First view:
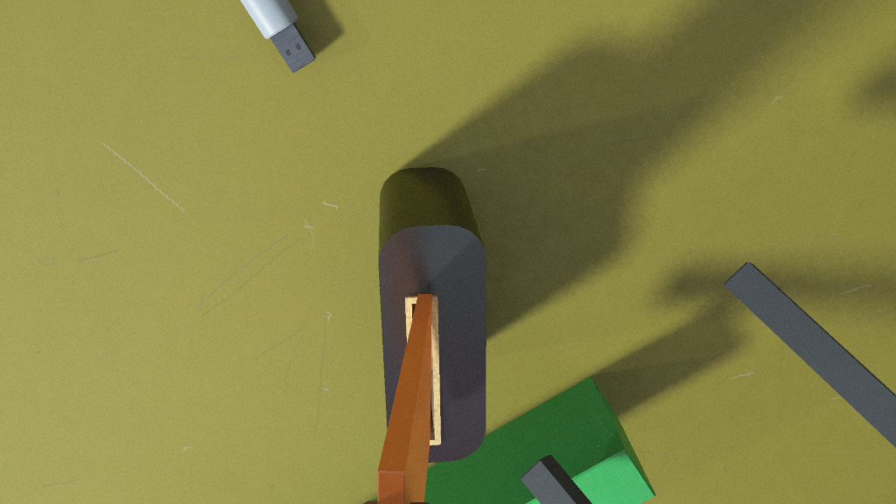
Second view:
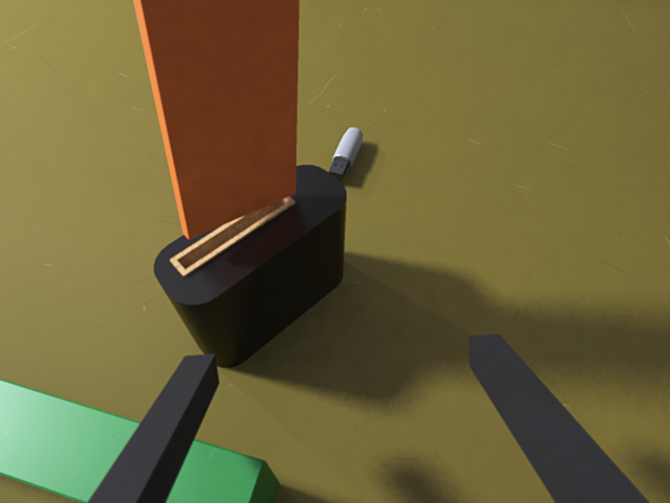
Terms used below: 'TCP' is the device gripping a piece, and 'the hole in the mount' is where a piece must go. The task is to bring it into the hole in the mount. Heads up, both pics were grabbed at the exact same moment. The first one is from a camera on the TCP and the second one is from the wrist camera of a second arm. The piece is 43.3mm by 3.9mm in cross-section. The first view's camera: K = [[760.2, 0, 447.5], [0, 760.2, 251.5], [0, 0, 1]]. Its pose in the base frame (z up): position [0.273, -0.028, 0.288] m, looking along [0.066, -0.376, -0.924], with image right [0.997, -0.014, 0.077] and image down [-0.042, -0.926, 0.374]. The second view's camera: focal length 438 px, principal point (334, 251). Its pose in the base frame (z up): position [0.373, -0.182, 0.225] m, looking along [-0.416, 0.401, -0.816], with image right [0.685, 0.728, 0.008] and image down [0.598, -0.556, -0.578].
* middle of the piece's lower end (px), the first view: (424, 370)
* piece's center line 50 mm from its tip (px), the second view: (231, 68)
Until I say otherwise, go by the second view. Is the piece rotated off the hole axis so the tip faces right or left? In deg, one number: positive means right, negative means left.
-7.3
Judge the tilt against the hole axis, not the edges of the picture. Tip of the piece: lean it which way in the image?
Right
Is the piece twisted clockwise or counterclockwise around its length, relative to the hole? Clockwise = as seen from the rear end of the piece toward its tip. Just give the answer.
clockwise
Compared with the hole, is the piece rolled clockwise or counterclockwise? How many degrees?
clockwise, 2.4 degrees
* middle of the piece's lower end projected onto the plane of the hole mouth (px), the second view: (245, 222)
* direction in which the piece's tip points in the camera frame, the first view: [0.02, -0.20, 0.98]
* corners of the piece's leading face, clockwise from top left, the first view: (418, 293), (432, 294), (429, 443), (415, 443)
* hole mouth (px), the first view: (423, 374)
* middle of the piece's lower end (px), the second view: (243, 212)
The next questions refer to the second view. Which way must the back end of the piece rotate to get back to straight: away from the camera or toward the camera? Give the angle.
Toward the camera, 9.4°
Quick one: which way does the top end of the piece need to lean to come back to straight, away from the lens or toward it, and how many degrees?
Toward the lens, 9.4°
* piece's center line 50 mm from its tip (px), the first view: (412, 454)
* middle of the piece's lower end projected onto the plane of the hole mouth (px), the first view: (423, 360)
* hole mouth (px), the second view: (235, 229)
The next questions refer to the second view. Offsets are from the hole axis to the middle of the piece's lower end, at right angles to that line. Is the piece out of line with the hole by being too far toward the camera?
No
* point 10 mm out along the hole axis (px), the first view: (425, 393)
